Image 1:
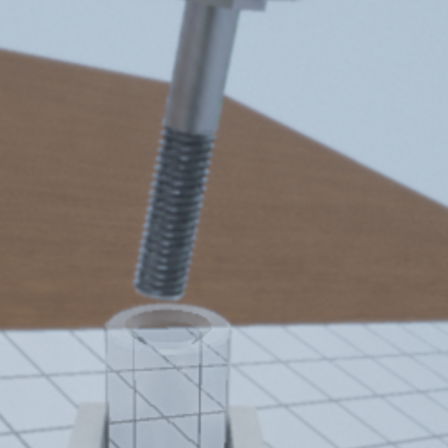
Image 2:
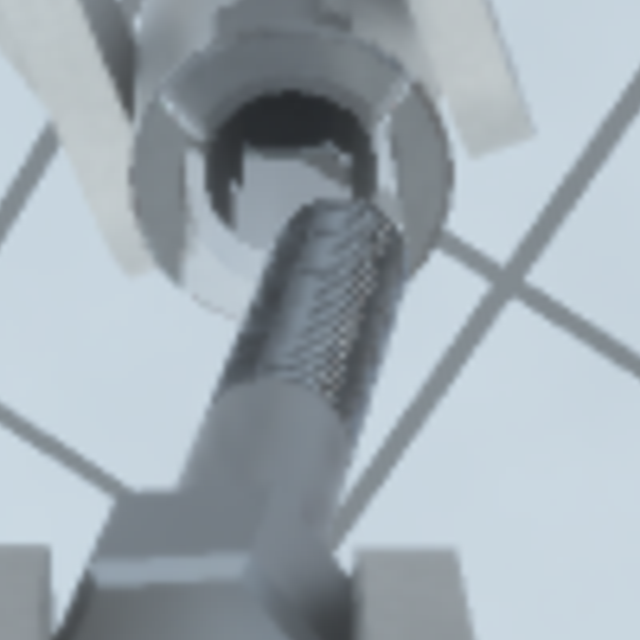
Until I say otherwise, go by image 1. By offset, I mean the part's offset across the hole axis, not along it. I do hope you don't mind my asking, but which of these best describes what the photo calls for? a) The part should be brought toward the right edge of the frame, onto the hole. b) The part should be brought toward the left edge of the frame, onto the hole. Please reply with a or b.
a
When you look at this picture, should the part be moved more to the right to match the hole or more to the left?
right
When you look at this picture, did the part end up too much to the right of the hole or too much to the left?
left
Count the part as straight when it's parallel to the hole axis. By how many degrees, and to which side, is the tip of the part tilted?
10° to the left
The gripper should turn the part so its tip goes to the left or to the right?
So the tip goes to the right.
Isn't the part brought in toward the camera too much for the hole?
No
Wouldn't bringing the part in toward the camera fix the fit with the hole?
Yes
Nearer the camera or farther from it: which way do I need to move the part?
Nearer the camera.
